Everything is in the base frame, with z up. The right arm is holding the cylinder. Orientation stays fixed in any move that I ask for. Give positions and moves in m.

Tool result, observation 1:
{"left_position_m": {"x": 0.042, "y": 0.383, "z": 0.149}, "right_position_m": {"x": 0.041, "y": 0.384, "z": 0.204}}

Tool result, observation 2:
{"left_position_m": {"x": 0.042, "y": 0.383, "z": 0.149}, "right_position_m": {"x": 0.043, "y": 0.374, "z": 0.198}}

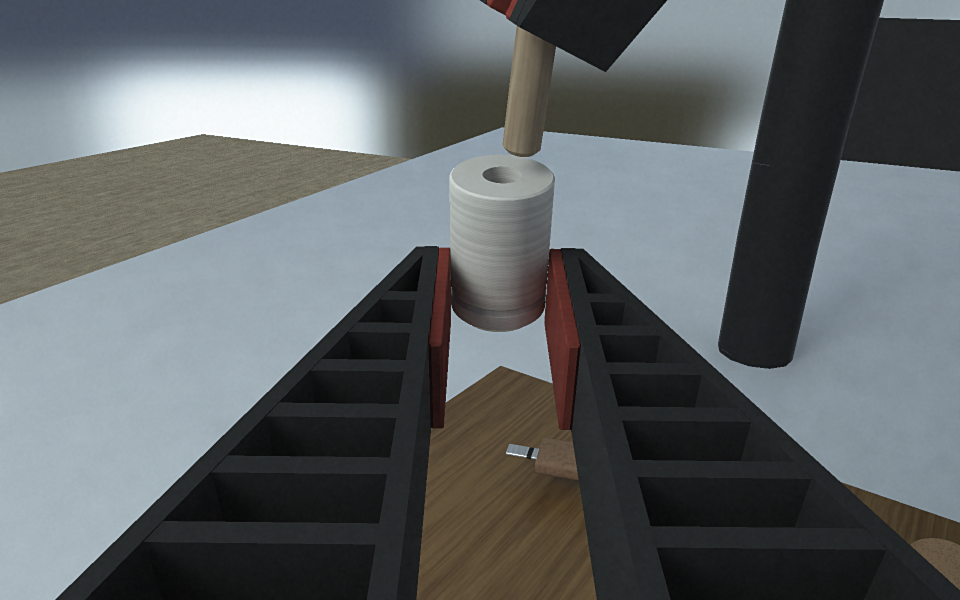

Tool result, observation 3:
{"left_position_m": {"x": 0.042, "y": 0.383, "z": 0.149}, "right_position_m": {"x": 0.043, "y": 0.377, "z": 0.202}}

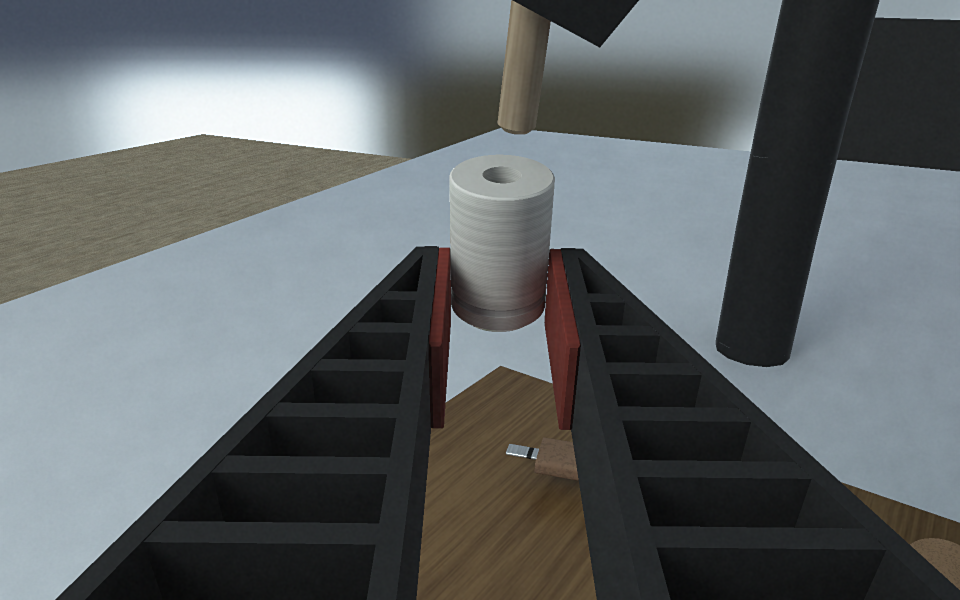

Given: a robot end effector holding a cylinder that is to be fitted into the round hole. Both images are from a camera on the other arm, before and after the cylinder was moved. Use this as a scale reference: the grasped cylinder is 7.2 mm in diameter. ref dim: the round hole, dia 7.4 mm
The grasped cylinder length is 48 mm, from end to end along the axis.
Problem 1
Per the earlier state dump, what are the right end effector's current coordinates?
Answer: {"x": 0.043, "y": 0.377, "z": 0.202}
